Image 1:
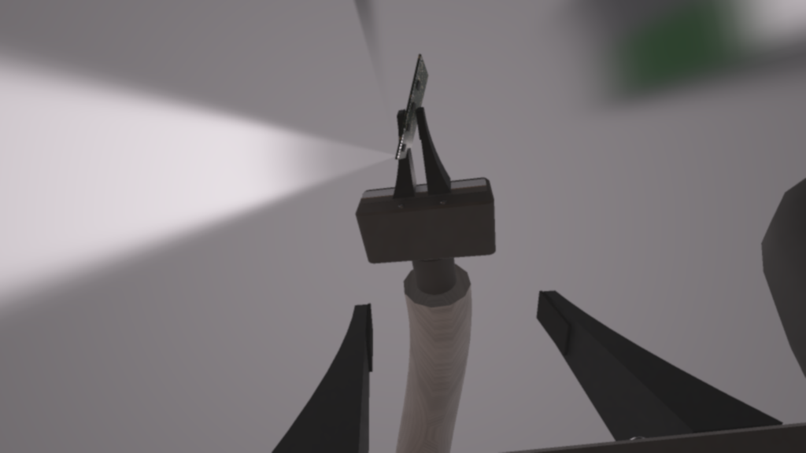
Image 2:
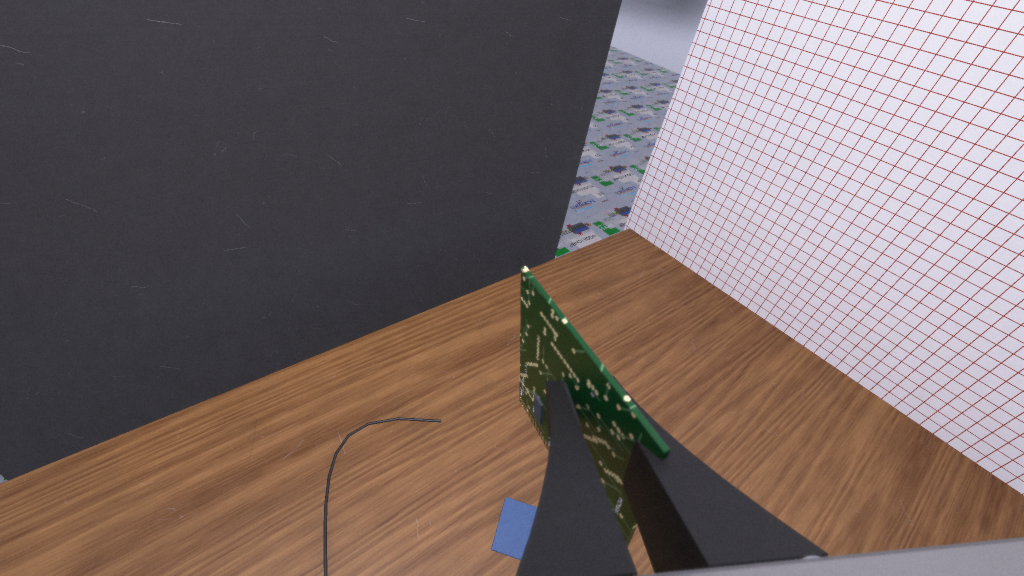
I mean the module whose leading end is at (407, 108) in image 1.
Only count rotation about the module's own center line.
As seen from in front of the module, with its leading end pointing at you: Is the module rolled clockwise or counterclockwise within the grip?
Clockwise
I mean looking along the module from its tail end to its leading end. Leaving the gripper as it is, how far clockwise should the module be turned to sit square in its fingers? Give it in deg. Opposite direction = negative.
20
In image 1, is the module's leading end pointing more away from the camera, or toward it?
Toward
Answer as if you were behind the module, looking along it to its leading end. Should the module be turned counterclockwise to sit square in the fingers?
No
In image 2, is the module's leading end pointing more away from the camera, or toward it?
Away
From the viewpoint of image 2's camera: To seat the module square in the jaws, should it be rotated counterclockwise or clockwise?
Clockwise
